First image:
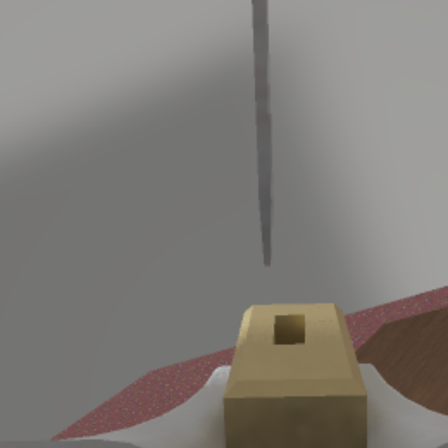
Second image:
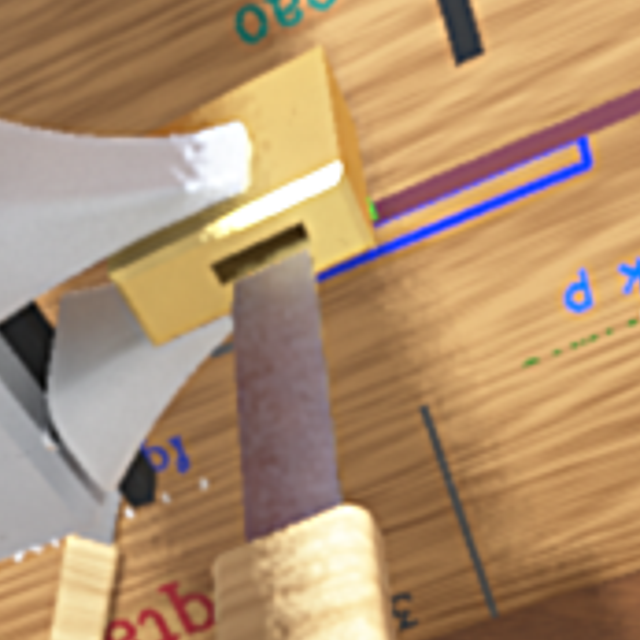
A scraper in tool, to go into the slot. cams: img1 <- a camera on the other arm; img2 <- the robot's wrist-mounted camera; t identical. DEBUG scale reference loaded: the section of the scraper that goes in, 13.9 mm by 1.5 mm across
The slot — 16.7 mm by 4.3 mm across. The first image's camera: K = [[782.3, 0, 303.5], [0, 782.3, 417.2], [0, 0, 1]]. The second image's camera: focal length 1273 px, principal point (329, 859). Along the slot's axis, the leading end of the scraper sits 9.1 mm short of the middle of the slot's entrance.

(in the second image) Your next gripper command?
Move the scraper 1.5 mm left and 3.4 mm away from the camera. Then slide it straight in.
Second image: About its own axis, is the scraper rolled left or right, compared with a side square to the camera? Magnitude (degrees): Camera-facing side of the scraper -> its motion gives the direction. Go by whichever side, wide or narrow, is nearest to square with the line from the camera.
21 deg left
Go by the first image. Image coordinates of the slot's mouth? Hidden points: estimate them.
(289, 328)
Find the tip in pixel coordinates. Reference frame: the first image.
(268, 257)
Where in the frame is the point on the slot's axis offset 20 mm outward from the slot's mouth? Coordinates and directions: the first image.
(286, 173)
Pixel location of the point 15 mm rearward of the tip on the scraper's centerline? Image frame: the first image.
(264, 139)
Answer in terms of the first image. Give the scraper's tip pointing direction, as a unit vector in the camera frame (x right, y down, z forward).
[0.02, 0.94, 0.35]
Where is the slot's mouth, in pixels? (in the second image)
(260, 254)
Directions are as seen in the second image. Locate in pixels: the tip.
(271, 267)
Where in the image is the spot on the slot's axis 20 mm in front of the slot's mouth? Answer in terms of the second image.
(267, 330)
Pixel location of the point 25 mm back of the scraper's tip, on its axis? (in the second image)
(280, 369)
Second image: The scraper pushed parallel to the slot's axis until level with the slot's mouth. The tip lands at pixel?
(268, 233)
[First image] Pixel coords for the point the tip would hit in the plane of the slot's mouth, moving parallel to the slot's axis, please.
(270, 324)
